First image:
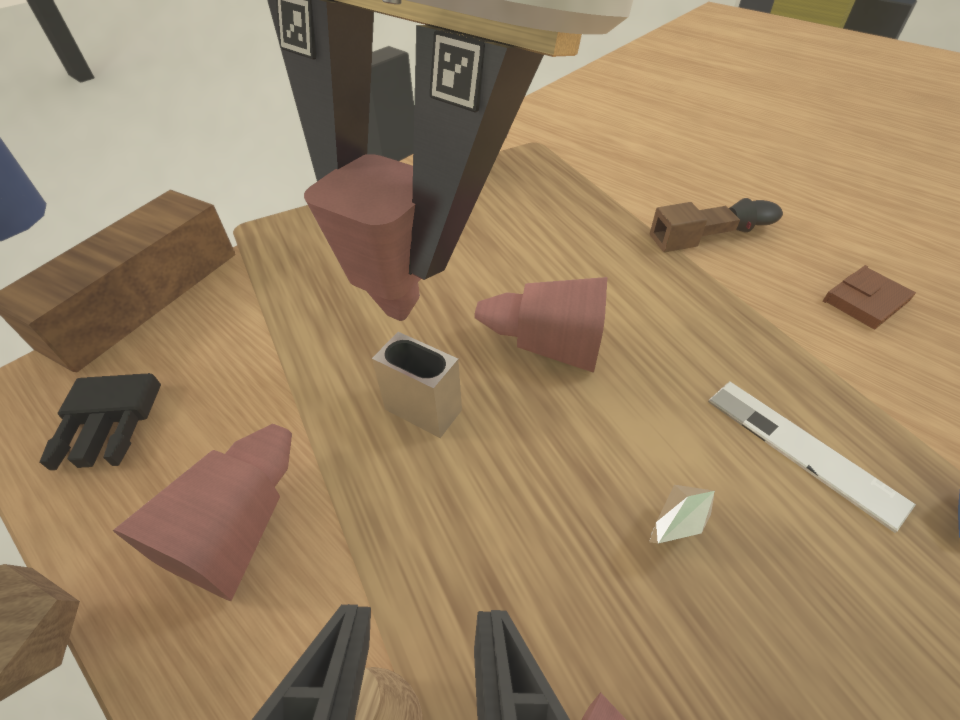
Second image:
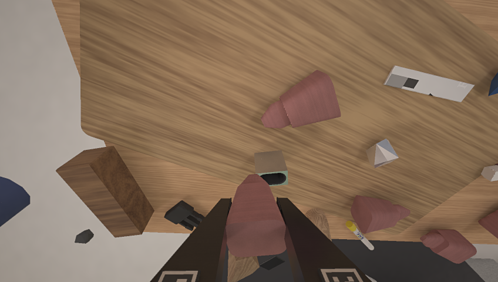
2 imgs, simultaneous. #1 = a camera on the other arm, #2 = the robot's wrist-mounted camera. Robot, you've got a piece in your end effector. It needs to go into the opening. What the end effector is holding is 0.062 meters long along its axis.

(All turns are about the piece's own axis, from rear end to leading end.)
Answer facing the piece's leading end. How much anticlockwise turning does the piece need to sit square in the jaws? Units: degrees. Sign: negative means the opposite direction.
6.8
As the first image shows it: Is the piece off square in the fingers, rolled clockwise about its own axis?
No
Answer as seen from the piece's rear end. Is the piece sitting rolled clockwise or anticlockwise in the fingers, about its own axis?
Anticlockwise
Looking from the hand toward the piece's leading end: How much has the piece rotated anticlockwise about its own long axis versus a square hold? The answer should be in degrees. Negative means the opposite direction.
6.8
